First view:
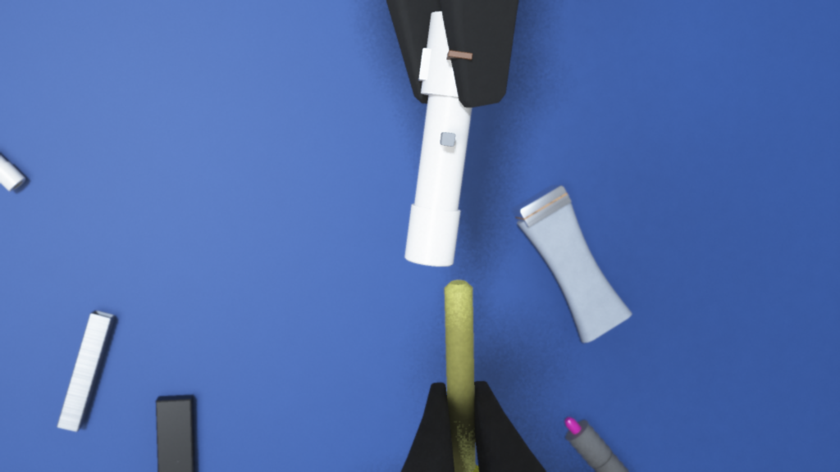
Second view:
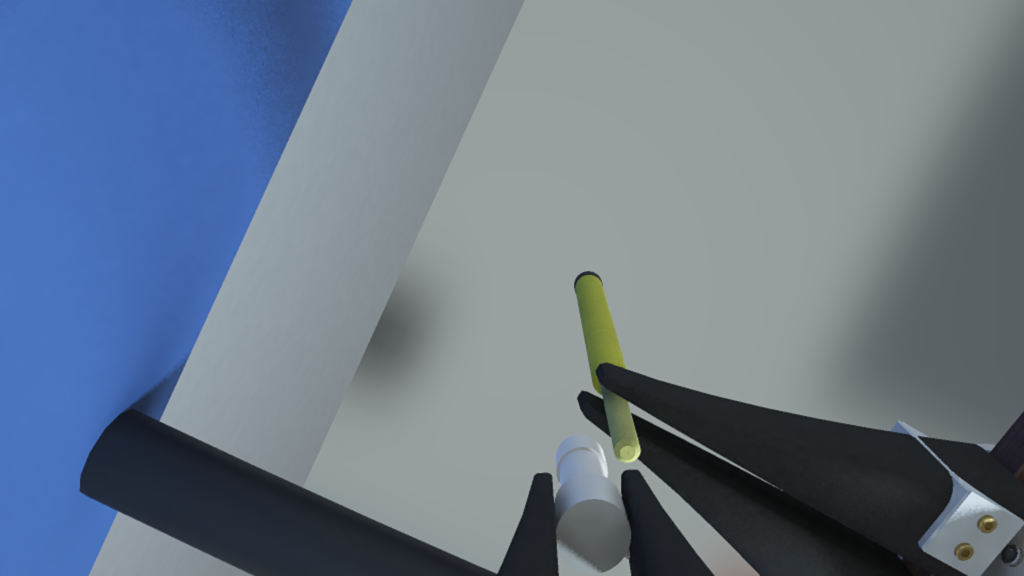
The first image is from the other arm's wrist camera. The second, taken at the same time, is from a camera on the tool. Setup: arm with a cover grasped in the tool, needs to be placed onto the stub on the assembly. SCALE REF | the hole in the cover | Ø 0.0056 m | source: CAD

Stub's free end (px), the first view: (458, 282)
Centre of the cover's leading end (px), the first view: (428, 261)
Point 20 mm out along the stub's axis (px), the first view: (456, 173)
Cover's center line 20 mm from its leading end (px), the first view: (442, 157)
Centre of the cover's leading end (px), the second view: (579, 457)
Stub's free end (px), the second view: (627, 453)
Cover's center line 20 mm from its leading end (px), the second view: (584, 487)
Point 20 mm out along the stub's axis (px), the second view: (639, 503)
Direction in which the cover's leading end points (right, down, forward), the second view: [0.02, -0.07, 1.00]
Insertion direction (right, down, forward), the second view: [0.01, -0.27, 0.96]
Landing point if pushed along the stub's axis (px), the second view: (579, 453)
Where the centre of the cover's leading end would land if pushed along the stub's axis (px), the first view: (429, 270)

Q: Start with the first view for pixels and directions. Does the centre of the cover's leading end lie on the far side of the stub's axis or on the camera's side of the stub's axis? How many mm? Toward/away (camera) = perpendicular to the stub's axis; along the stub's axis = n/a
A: 7.8 mm to the far side

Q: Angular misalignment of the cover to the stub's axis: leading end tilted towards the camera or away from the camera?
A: Towards

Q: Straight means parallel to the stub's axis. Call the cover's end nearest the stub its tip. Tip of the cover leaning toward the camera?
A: Yes

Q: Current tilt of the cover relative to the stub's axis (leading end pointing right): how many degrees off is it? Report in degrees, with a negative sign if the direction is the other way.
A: -9

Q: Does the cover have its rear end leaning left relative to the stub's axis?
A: No
